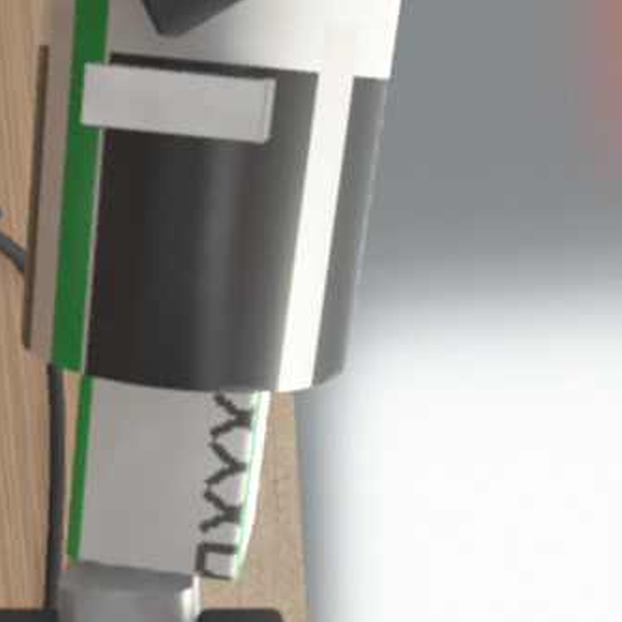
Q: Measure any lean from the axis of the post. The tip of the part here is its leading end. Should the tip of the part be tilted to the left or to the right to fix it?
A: The tip should be tilted to the right.
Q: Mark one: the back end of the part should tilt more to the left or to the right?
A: left
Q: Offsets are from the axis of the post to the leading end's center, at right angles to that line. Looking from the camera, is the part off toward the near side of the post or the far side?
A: Far side
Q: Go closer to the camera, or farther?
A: Closer.
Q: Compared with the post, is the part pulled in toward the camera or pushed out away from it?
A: Pushed out
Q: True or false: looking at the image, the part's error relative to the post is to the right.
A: True
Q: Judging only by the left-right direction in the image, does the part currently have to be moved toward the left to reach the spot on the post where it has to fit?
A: Yes
